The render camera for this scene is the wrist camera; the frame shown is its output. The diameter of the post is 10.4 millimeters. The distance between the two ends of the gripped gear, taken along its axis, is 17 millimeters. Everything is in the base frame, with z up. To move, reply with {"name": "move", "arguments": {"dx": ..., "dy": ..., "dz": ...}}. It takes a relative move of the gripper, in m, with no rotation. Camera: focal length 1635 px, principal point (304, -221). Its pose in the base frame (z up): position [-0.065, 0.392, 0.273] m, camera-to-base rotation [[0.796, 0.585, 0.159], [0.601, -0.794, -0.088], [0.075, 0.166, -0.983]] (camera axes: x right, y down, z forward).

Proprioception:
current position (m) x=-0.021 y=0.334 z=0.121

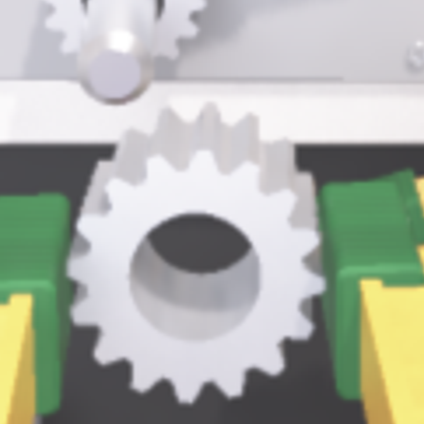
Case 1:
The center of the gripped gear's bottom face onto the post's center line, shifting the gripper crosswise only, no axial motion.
{"name": "move", "arguments": {"dx": -0.009, "dy": -0.006, "dz": 0.000}}

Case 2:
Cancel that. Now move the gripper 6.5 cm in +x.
{"name": "move", "arguments": {"dx": 0.065, "dy": 0.000, "dz": 0.000}}
